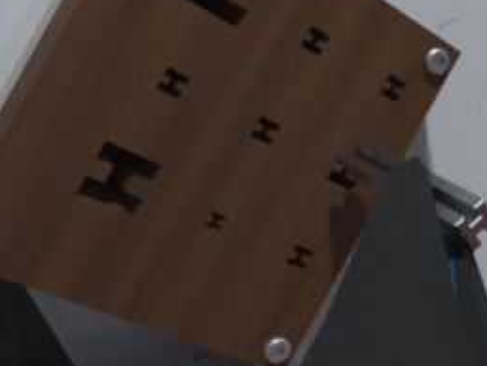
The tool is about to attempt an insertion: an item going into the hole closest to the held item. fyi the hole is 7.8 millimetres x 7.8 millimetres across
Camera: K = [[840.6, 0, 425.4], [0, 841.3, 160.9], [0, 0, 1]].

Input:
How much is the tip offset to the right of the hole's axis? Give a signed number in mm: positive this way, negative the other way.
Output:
-0.4
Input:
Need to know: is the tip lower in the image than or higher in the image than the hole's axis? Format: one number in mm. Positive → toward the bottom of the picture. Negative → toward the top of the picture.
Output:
-6.0
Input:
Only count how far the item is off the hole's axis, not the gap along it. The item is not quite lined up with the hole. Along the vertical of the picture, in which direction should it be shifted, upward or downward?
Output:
Downward
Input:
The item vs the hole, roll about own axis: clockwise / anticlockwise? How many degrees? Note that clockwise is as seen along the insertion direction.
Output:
Clockwise, 23°
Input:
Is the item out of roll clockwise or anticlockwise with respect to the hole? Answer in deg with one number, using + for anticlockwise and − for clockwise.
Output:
-23
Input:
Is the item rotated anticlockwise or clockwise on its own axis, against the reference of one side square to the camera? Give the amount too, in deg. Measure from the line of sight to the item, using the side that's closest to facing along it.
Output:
Clockwise, 21°
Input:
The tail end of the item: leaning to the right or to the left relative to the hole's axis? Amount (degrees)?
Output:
Right, 2°
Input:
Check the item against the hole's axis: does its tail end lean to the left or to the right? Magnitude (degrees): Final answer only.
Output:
Right, 2°
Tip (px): [355, 156]
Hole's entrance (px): [347, 173]
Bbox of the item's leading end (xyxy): [337, 135, 373, 177]
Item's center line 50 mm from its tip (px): [469, 220]
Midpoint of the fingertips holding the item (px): [426, 190]
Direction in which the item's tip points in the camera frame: [-0.50, -0.25, 0.83]
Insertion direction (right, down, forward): [-0.47, -0.25, 0.85]
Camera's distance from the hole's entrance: 20.8 cm
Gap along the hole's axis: 6.5 mm
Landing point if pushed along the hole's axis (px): [344, 150]
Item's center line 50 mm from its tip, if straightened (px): [461, 221]
